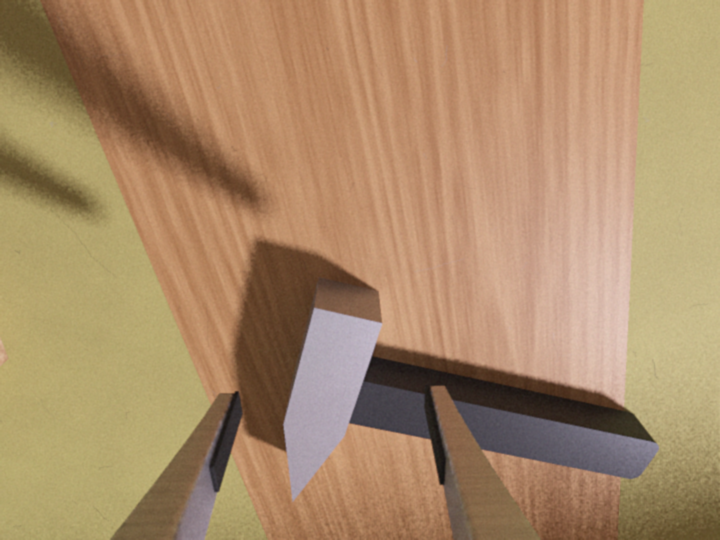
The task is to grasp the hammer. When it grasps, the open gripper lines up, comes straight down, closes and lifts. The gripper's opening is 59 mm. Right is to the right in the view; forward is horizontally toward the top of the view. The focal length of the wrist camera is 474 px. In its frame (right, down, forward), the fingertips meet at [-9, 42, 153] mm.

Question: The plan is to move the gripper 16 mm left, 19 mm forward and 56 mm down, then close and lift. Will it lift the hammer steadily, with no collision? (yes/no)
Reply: no

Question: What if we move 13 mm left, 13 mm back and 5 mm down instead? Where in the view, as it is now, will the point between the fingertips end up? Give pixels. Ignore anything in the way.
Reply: [295, 419]

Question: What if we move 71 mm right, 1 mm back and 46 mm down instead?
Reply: [508, 325]

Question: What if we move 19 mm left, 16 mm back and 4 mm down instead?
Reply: [279, 428]

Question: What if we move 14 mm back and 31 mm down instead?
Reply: [336, 375]

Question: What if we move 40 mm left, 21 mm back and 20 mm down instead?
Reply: [231, 408]

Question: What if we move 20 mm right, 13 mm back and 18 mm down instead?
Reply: [390, 394]

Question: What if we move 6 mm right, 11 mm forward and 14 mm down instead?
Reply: [351, 344]
